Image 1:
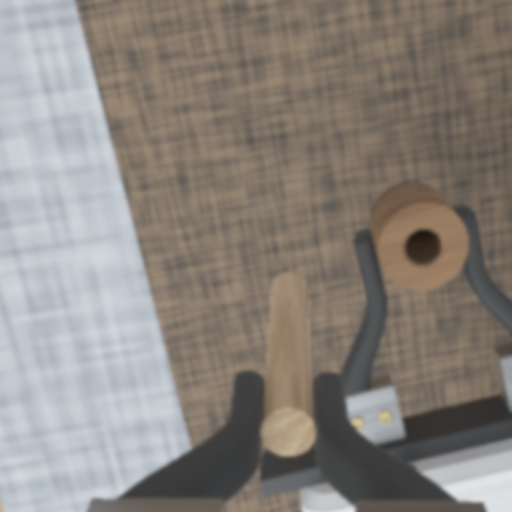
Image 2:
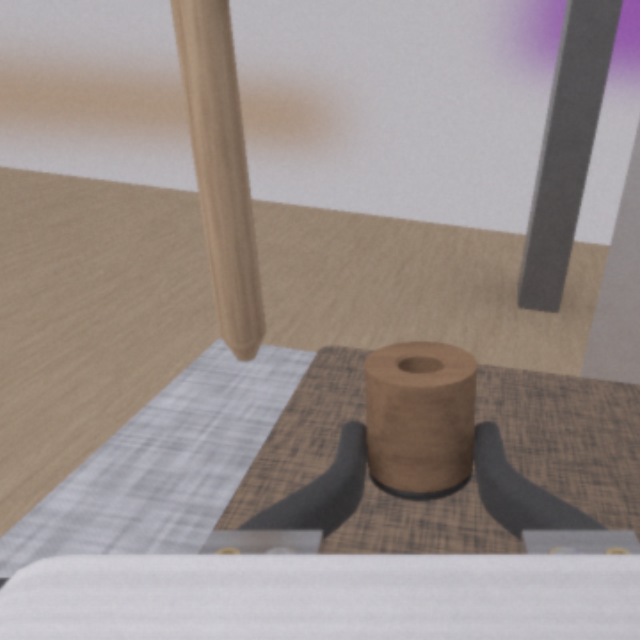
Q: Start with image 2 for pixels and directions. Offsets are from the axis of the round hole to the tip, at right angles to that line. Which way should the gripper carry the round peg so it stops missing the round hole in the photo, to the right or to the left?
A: It should carry it to the right.

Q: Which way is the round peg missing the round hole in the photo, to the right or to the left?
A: It's missing it to the left.

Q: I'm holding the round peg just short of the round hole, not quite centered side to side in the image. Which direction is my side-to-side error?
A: Leftward.

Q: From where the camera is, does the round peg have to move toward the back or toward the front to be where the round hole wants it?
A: front

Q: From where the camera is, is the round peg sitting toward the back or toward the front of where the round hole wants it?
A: back
